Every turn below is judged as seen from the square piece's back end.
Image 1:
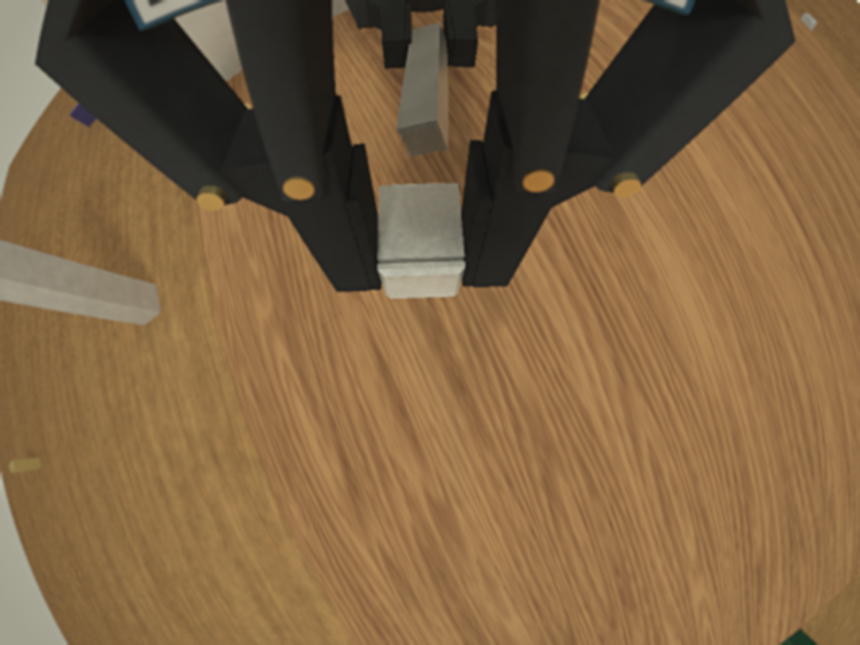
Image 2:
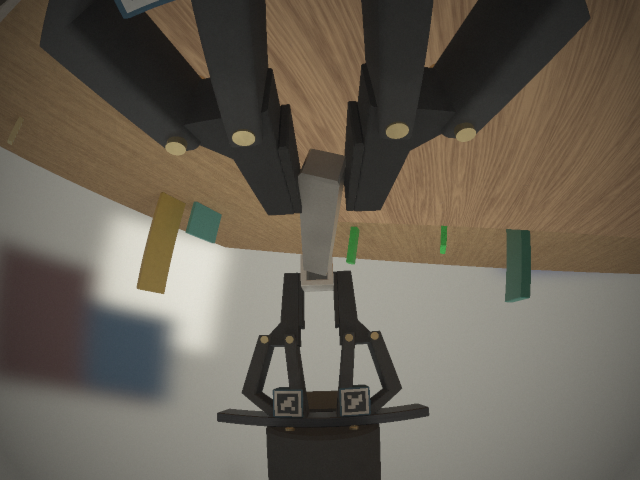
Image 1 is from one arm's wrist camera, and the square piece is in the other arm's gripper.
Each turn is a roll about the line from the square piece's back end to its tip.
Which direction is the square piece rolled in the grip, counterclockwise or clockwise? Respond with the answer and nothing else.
Clockwise
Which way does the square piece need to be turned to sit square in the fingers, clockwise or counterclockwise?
Counterclockwise
